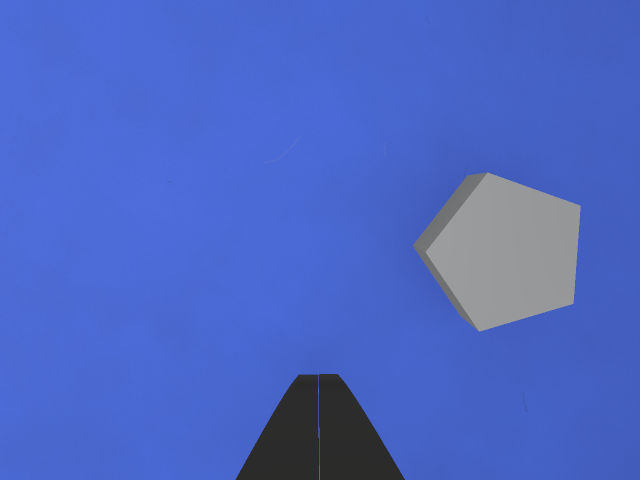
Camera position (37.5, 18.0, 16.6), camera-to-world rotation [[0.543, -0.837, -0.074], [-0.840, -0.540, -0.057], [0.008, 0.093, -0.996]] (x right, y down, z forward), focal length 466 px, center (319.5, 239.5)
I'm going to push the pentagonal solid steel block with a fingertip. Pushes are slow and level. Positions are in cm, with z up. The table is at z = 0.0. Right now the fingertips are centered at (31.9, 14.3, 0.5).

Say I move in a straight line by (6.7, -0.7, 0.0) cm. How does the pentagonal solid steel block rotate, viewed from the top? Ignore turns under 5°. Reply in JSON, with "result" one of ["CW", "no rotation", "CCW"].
{"result": "CW"}

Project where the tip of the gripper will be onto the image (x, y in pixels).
(441, 238)

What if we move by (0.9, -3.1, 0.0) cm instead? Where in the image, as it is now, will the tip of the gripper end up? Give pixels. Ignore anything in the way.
(404, 408)
